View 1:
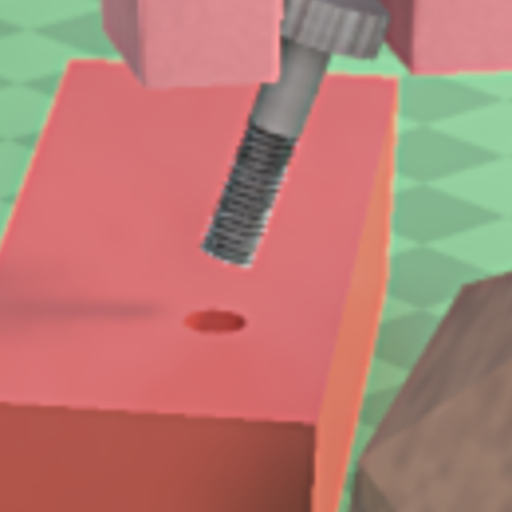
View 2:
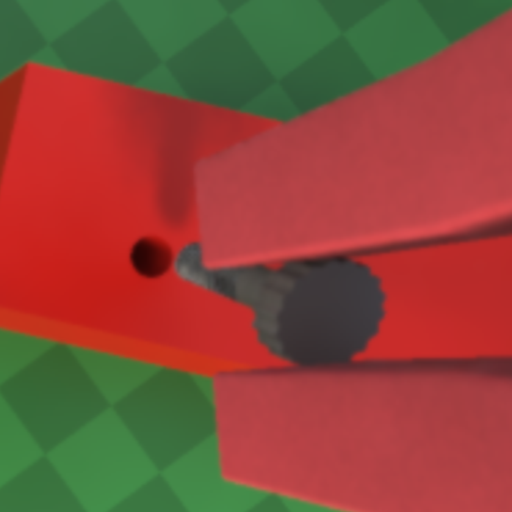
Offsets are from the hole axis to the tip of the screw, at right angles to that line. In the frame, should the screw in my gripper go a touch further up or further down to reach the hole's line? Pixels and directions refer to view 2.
up
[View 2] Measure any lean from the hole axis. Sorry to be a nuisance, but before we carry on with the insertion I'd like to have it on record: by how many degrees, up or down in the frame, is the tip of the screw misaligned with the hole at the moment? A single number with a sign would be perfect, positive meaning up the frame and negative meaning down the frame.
+19°
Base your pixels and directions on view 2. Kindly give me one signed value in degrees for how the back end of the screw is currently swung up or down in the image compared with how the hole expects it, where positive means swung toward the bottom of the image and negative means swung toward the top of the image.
+19°
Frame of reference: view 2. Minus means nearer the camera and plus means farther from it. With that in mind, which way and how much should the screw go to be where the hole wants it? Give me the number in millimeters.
-1.9 mm
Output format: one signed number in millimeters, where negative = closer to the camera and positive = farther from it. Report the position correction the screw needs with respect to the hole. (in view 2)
-1.9
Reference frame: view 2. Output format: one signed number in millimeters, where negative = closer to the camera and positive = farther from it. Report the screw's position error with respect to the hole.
1.9
